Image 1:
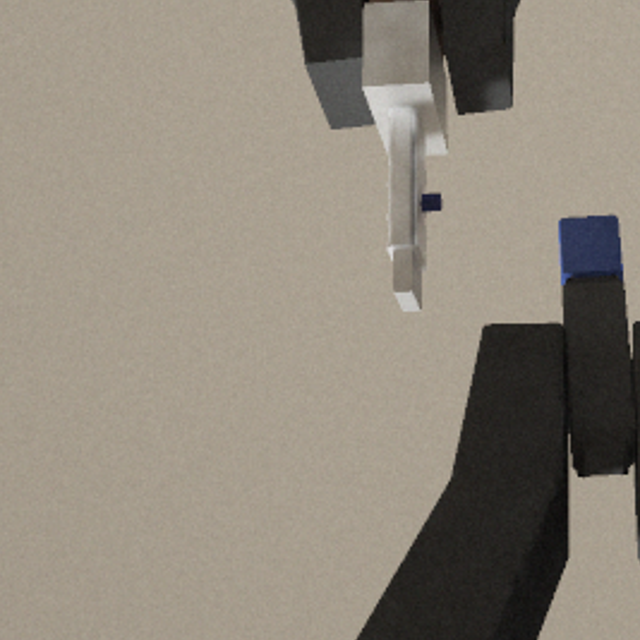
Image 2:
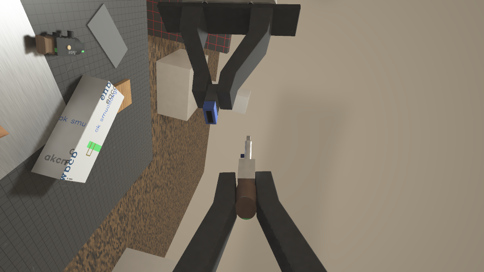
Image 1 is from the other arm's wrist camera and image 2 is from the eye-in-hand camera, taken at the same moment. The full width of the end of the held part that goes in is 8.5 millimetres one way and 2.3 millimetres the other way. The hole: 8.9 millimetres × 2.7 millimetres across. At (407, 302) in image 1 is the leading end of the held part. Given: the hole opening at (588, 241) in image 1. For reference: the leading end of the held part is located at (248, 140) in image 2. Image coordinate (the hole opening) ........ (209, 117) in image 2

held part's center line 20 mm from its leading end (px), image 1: (407, 154)
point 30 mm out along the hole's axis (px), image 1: (572, 23)
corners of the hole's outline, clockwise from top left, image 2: (206, 111), (210, 111), (212, 122), (208, 122)
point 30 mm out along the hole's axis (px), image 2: (200, 160)
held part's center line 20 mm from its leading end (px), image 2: (247, 165)
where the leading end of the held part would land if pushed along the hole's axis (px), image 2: (248, 138)
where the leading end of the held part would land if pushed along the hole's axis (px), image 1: (407, 317)
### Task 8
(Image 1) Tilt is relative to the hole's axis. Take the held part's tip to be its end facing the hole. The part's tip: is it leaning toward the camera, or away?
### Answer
away
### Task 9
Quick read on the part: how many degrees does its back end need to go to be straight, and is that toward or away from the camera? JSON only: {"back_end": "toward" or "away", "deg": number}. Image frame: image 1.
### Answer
{"back_end": "away", "deg": 6}
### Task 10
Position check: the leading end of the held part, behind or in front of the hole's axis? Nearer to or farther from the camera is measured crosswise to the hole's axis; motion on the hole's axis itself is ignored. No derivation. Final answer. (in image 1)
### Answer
behind
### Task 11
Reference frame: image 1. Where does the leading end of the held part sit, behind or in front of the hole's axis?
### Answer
behind
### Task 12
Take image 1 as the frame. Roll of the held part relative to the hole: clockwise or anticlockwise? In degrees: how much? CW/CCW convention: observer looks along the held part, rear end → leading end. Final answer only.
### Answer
0 degrees
